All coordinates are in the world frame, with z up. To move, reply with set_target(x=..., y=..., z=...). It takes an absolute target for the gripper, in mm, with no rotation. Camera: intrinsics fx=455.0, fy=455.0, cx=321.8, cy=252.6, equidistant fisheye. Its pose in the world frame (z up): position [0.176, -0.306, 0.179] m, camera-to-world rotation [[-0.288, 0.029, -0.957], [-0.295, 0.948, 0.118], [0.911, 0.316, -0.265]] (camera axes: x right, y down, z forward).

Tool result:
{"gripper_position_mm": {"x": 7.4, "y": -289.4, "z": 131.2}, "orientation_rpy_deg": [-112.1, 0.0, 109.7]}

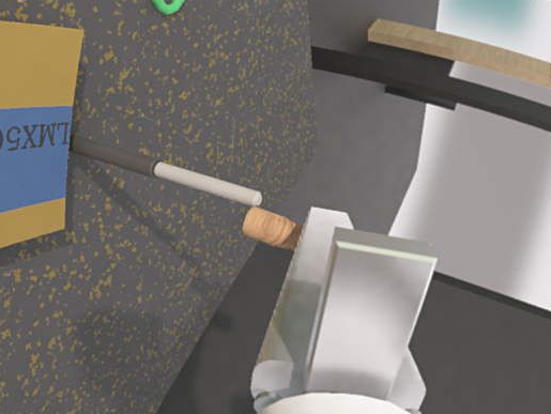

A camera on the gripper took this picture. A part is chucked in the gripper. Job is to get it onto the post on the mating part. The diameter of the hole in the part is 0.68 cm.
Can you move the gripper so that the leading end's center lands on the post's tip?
set_target(x=3.5, y=-297.9, z=130.8)
